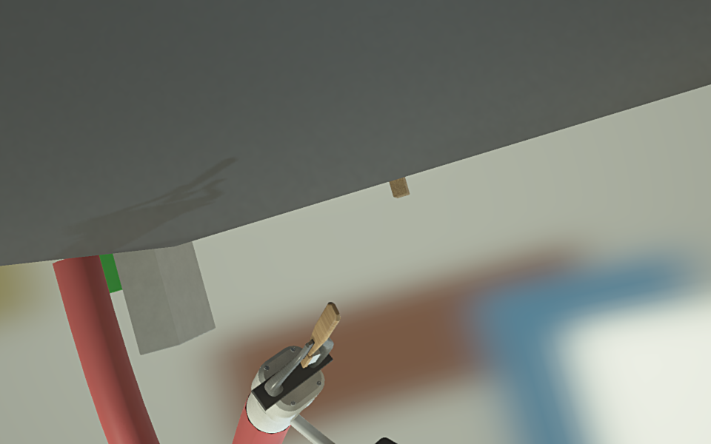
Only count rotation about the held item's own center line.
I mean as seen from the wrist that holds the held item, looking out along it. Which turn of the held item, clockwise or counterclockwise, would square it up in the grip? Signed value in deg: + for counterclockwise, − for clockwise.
-14.7
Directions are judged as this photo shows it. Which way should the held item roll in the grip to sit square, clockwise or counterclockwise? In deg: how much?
Counterclockwise, 14.7°
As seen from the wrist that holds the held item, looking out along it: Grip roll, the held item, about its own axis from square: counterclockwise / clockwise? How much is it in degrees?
Counterclockwise, 14.7°
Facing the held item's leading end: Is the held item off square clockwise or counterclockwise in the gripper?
Clockwise
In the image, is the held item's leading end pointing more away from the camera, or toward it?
Toward
